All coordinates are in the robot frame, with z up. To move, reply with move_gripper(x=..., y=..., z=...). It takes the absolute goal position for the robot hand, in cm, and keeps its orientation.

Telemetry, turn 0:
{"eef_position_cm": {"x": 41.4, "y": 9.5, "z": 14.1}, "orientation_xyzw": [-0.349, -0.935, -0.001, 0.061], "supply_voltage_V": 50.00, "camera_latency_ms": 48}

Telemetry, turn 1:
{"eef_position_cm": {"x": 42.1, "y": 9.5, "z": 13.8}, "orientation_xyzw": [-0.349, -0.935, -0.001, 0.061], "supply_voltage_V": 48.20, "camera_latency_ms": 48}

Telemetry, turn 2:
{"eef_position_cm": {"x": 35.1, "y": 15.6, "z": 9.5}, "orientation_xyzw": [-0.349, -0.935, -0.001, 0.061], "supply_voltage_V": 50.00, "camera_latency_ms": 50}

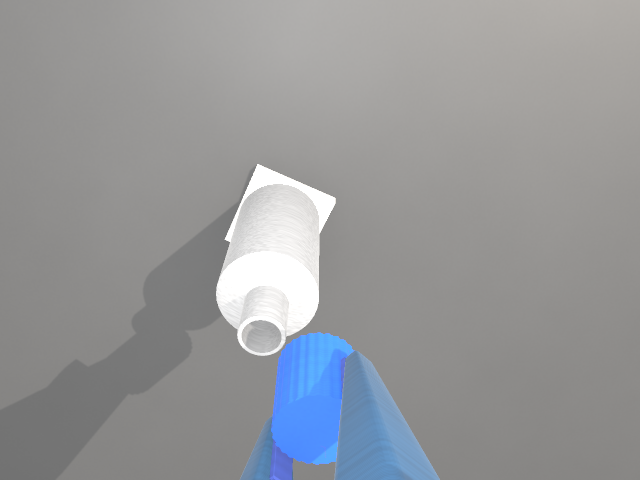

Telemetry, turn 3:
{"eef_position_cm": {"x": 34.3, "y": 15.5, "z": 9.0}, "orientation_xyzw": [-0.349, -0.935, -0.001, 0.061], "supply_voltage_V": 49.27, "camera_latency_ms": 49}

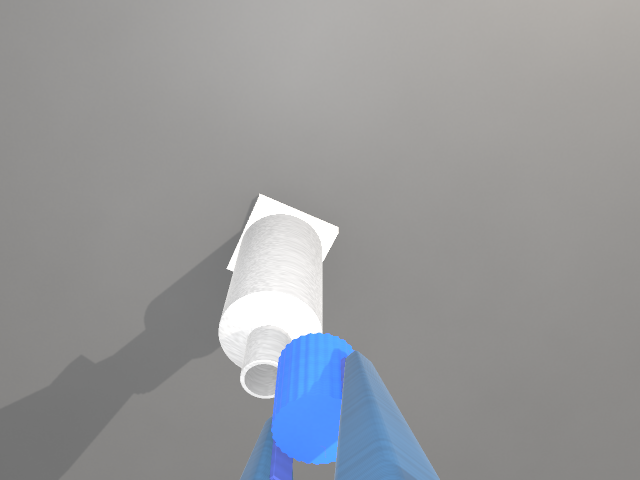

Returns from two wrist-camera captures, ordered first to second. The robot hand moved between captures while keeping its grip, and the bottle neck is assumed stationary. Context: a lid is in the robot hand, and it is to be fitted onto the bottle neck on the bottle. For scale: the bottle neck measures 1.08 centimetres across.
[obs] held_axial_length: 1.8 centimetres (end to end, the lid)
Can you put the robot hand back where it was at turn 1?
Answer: move_gripper(x=42.1, y=9.5, z=13.8)

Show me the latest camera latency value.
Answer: 49 ms
